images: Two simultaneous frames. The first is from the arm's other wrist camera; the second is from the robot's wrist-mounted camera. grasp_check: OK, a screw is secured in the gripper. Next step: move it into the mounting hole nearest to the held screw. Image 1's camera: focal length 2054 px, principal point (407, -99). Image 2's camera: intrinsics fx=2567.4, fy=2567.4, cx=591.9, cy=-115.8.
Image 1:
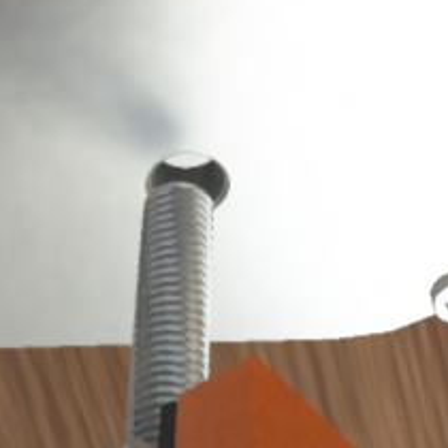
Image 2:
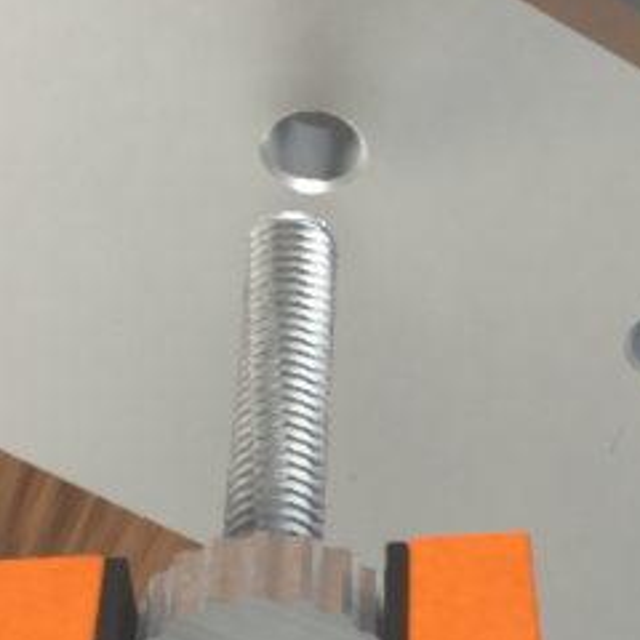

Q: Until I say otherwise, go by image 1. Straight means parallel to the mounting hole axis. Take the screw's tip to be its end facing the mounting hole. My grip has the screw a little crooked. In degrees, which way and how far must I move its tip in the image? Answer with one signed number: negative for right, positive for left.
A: 2.7°
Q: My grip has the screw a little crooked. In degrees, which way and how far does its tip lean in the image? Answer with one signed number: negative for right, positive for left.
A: -2.7°
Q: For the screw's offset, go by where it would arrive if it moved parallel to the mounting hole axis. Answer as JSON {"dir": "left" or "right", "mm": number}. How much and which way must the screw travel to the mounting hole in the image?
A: {"dir": "right", "mm": 0.8}
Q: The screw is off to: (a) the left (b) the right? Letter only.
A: a
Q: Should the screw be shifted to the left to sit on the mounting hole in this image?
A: No
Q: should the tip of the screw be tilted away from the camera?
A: yes
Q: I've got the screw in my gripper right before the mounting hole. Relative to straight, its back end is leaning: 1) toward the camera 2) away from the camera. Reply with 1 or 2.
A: 2
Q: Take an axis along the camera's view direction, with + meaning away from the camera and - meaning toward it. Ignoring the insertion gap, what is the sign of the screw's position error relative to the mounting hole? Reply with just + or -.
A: -
